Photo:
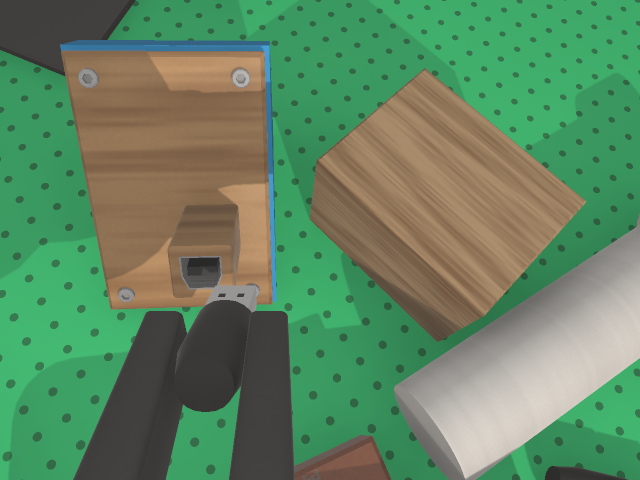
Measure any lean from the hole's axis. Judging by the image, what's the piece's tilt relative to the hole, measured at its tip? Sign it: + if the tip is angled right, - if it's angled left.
6.4°
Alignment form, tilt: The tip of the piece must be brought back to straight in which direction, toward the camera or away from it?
The tip must be brought back 9.7° toward the camera.
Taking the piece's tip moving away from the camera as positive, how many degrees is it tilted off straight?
9.7°
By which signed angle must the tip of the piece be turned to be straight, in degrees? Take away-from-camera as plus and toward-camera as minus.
-9.7°
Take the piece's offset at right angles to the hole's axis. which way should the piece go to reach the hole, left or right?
left
